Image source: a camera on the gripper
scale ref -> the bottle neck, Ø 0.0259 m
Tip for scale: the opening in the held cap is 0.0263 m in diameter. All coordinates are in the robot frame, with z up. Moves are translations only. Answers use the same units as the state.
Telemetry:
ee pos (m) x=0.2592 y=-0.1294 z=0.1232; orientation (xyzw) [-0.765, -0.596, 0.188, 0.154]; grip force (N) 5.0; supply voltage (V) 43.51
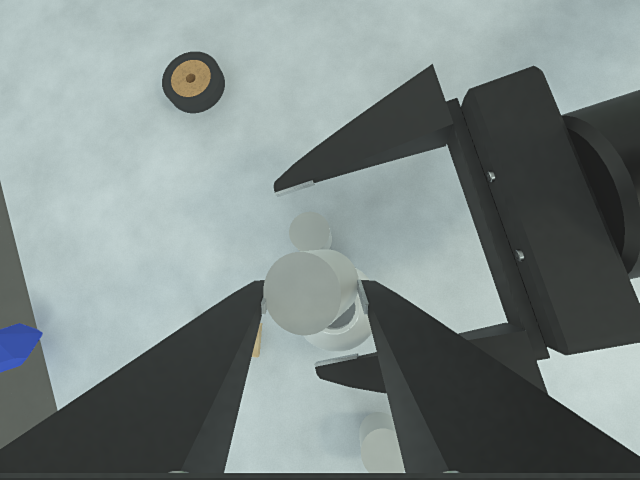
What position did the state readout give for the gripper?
x=0.2592 y=-0.1294 z=0.1232

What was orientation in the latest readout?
[-0.765, -0.596, 0.188, 0.154]
